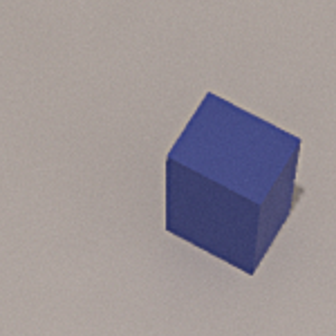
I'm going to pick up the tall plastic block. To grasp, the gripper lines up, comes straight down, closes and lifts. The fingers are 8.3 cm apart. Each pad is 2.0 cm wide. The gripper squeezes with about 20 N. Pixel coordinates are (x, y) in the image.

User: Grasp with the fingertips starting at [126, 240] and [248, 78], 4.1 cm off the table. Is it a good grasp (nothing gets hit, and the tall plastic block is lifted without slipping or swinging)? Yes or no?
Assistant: Yes
